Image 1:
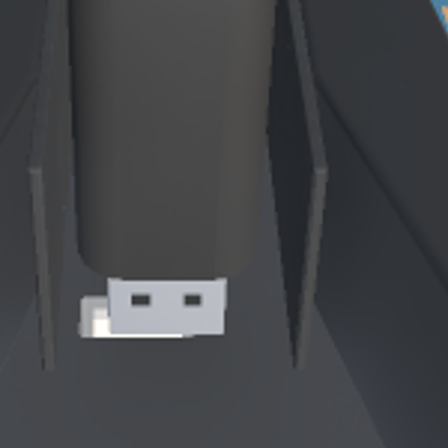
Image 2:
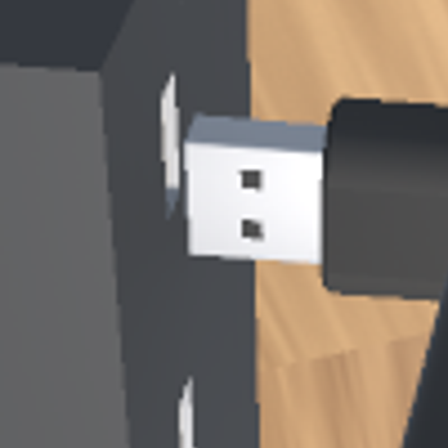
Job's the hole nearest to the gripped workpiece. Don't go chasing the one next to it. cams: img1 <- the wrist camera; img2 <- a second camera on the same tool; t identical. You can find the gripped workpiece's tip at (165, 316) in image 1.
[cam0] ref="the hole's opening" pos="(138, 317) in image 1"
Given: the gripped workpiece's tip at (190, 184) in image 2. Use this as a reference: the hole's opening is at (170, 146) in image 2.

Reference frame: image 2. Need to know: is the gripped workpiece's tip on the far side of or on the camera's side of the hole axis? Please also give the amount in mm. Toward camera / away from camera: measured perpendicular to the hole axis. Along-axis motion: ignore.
Far side, 0.6 mm
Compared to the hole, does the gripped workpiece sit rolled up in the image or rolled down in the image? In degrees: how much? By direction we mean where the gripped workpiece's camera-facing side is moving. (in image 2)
0 degrees
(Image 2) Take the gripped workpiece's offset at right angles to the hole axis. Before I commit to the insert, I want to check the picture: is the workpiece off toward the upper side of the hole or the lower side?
It's off toward the lower side in the picture.
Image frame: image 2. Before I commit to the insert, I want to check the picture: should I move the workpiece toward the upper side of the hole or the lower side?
Move it toward the upper side in the picture.
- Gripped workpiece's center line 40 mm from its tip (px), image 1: (170, 25)
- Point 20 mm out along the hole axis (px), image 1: (137, 186)
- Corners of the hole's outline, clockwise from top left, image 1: (81, 297), (195, 297), (197, 337), (79, 337)
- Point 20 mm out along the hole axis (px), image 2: (401, 164)
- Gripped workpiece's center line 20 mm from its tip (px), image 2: (420, 202)
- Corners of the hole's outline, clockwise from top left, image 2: (173, 70), (180, 189), (168, 222), (161, 100)
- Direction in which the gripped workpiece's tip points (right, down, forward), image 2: [-1.00, -0.08, -0.05]
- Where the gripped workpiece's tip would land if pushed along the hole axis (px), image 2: (169, 183)
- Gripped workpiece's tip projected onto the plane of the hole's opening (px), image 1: (165, 328)
